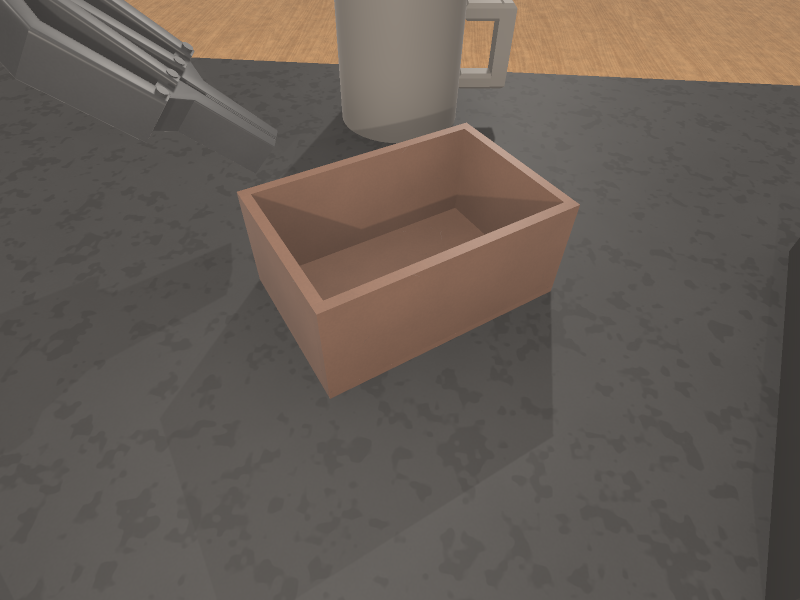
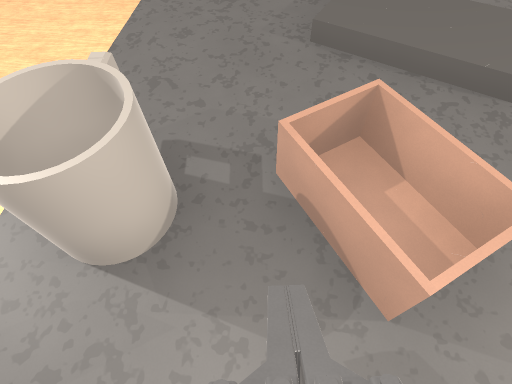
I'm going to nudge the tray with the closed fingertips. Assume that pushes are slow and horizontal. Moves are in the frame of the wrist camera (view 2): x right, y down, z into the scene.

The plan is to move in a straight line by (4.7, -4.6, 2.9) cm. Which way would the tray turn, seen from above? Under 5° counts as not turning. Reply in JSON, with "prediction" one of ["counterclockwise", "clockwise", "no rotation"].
{"prediction": "no rotation"}
